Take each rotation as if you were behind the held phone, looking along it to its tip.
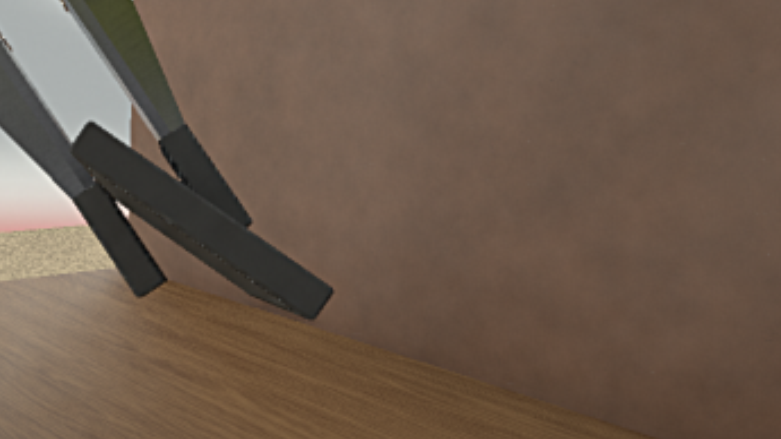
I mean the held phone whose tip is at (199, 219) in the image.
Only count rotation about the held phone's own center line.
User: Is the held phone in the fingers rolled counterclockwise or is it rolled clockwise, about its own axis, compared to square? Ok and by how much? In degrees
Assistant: Clockwise, 21°

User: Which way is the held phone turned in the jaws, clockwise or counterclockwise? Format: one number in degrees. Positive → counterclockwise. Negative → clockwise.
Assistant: -21
